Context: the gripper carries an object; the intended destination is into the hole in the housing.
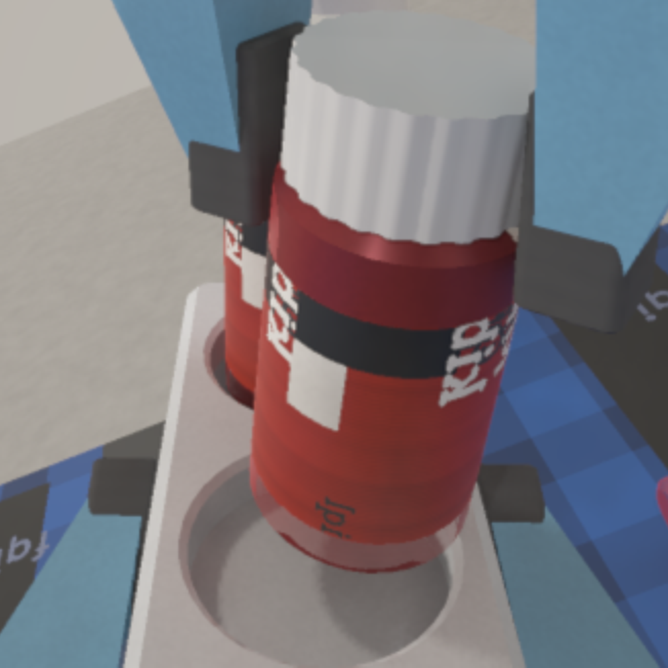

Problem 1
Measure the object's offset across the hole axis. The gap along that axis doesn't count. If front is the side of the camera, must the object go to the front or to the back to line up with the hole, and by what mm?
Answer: To the front, 5.5 mm.

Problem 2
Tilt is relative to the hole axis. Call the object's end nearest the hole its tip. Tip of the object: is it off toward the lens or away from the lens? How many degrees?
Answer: Away from the lens, 5°

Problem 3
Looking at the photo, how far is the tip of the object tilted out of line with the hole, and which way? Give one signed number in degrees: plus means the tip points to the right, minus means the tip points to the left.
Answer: -4°

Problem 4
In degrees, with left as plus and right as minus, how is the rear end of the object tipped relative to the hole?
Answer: -4°

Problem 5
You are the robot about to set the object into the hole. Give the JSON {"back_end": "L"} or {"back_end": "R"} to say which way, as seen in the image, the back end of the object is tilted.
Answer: {"back_end": "R"}

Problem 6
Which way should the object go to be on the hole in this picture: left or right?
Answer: left

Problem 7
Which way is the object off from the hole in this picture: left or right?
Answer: right
